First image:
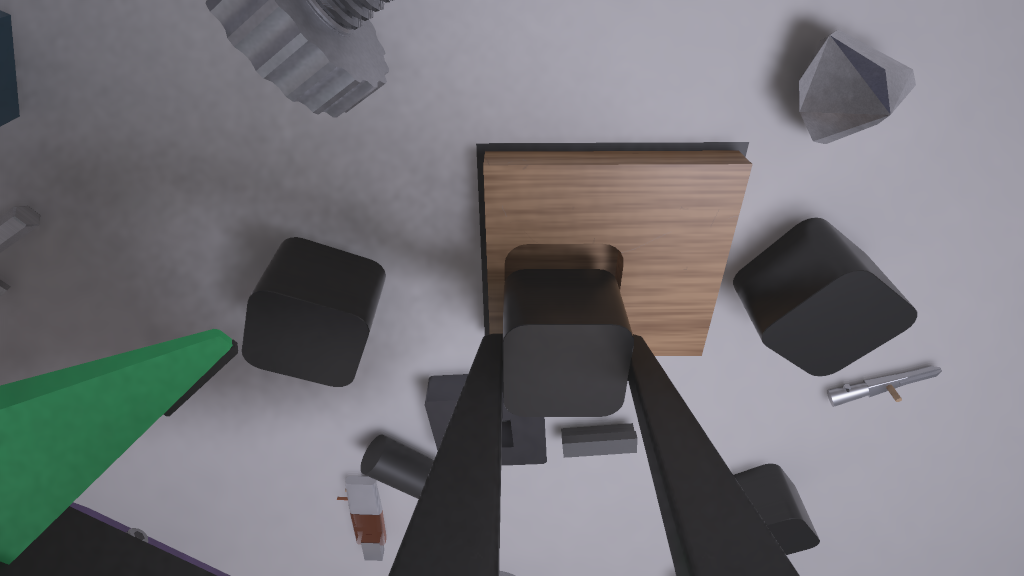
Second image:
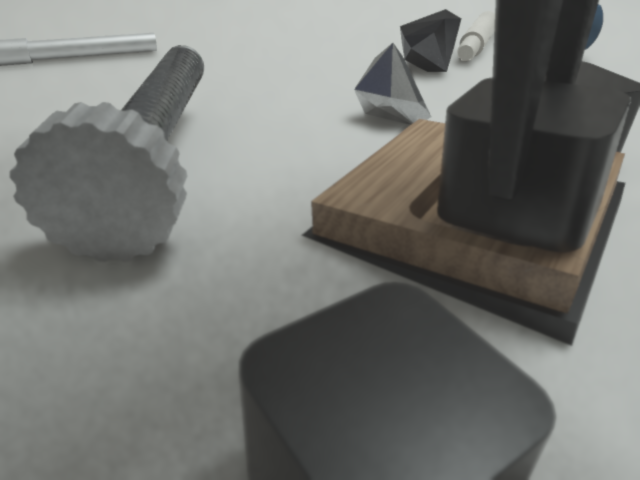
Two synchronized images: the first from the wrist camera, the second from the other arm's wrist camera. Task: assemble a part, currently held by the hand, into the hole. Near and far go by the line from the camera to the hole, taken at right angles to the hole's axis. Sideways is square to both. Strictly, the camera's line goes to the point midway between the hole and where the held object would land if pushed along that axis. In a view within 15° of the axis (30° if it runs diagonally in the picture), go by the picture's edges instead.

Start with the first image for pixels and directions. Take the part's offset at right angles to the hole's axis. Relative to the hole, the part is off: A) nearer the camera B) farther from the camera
B

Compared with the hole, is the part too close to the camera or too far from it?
Too far

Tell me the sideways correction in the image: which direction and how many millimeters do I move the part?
Right, 1.9 mm

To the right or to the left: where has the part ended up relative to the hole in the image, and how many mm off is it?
To the left, 1.9 mm

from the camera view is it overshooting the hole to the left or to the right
to the left
